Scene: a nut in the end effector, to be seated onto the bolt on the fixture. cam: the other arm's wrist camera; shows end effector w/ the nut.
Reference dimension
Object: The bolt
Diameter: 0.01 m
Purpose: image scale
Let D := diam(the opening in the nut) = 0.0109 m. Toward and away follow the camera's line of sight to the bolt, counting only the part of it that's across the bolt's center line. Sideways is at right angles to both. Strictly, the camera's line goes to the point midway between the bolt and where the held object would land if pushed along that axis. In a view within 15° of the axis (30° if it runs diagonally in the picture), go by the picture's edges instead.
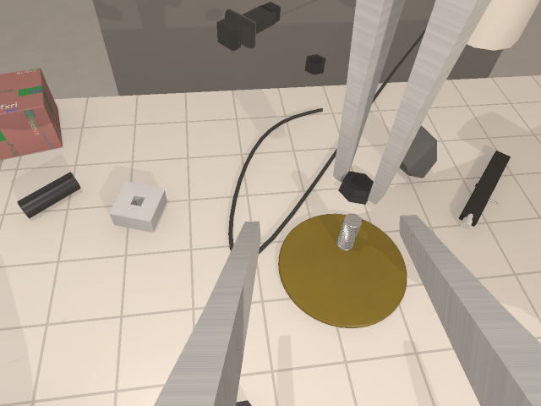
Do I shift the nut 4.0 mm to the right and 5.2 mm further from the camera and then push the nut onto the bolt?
No. That move goes the wrong way. Tilt the nut's back end 6 degrees to the left and 14 degrees nearer to the camera, pivoting on its leading end. Shift the nut 4.0 mm to the right and 5.2 mm nearer to the camera. Then push it straight on.
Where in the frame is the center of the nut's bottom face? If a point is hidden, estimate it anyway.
(354, 193)
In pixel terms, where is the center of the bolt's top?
(353, 220)
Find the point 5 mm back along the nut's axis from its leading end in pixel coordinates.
(357, 186)
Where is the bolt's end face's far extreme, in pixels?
(355, 213)
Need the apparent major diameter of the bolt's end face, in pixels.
18 px
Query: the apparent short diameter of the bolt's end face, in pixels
13 px
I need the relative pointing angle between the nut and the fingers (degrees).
16 degrees
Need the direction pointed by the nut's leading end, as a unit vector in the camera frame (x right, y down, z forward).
[-0.23, 0.73, 0.64]
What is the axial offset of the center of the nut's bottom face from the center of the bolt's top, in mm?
15.2 mm
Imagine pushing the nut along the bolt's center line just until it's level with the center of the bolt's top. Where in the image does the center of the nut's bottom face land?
(348, 210)
